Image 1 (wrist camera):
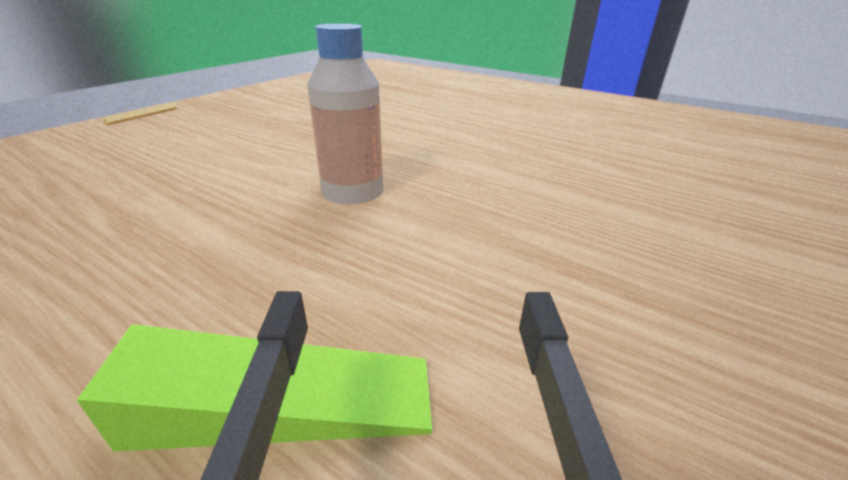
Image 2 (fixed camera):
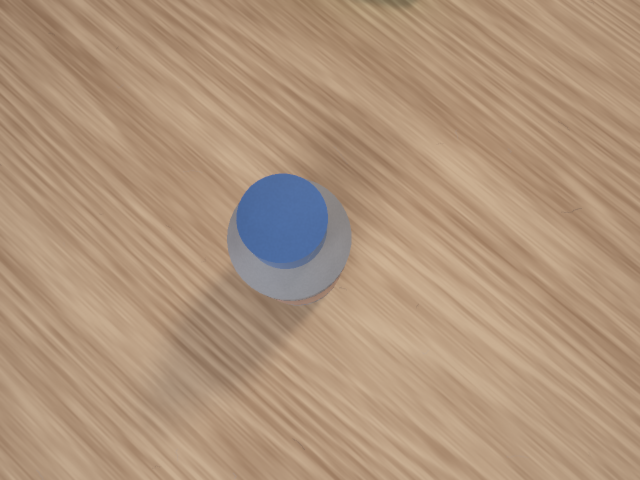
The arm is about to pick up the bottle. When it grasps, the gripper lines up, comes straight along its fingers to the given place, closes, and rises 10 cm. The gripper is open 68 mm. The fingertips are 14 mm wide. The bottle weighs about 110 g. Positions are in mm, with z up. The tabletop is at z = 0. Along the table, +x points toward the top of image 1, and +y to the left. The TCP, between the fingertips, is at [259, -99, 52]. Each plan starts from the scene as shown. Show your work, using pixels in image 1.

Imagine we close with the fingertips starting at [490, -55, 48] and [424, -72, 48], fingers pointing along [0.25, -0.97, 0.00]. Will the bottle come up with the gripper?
Open fingertips: [362, 110] and [376, 140]
Their height above the table: 48 mm
Way in: clear.
The fingers overlap it by 40 mm from their tips.
Width at the pads: 46 mm
Once gripped, the pads press on it head-on.
Weight: about 110 g
Center of mass: [347, 127]
The pads can hold that.
Answer: Yes

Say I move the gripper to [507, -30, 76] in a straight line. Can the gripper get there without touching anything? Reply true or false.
Path of the gripper's tip: [414, 310] to [331, 68]
Height above the table: 52 mm to 76 mm
After 231 mm, a finger hits the bottle at [379, 101].
Answer: false
